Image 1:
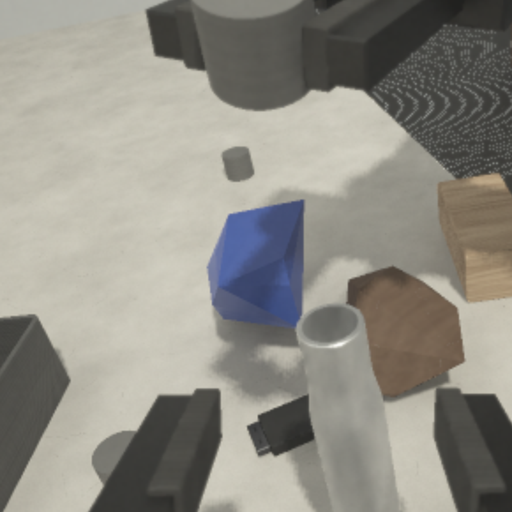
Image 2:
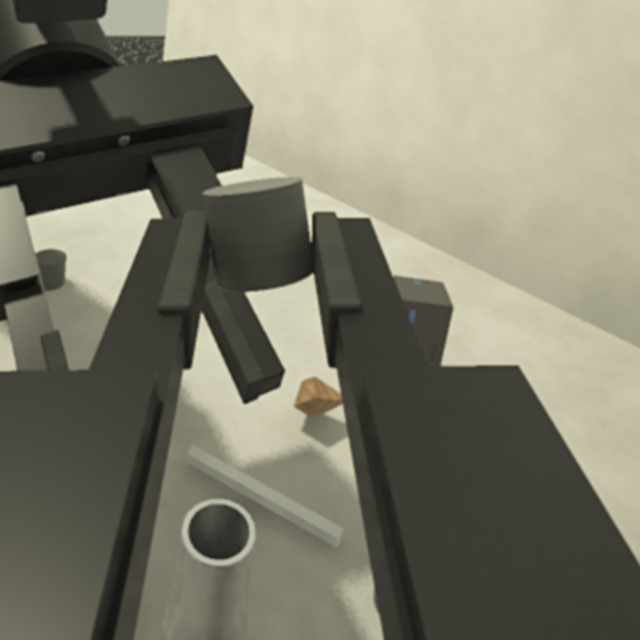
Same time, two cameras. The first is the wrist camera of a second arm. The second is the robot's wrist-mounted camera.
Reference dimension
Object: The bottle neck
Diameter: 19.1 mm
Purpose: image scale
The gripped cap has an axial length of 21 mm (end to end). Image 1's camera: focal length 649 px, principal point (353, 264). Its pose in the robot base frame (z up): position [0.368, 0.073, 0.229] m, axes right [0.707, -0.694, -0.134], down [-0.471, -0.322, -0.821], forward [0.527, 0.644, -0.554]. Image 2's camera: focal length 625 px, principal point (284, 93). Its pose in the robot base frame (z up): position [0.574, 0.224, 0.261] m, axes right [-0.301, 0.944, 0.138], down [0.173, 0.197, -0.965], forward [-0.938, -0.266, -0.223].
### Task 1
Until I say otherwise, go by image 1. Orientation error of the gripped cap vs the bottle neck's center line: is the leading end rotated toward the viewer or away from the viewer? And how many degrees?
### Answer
Away, 21°
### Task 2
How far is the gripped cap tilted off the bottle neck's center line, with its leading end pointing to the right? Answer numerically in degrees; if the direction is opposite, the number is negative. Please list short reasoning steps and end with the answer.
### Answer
Leading end at (263, 75)
10 mm back along its center line: (257, 34)
If it were straight, that would be at (253, 27)
The difference has a component of 3.1 px to the right
At about 4.92 px/mm, that's 3.1 / 4.92 = 0.6 mm
Its top leans asin(0.6 / 10) = 3° that way, so its leading end points to the left
Final answer: -3
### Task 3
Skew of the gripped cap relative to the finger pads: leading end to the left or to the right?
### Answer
Left
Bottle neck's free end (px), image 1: (329, 323)
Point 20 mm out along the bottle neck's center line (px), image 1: (317, 263)
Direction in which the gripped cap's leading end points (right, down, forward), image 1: [0.00, 0.59, 0.81]
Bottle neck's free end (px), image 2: (219, 530)
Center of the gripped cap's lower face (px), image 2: (265, 276)
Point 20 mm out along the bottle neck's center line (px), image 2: (228, 464)
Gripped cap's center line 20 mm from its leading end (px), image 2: (253, 190)
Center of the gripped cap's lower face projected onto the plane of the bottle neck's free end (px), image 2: (229, 522)
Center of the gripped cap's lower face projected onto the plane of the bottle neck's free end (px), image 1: (317, 327)
